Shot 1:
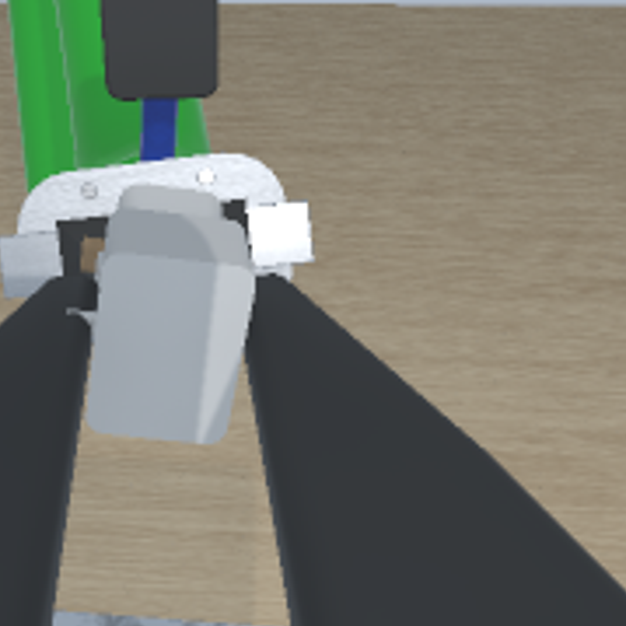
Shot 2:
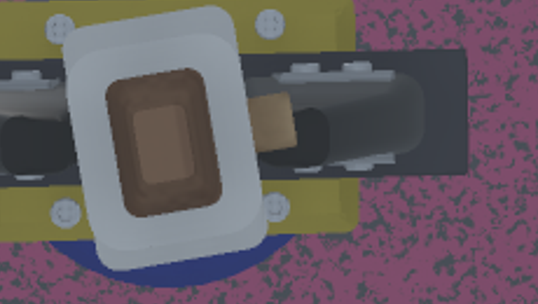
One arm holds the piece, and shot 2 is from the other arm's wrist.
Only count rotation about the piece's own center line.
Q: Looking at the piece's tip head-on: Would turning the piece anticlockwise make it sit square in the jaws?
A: No

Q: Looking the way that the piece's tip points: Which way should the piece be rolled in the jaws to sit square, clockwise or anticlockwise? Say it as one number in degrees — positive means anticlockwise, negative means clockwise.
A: 8
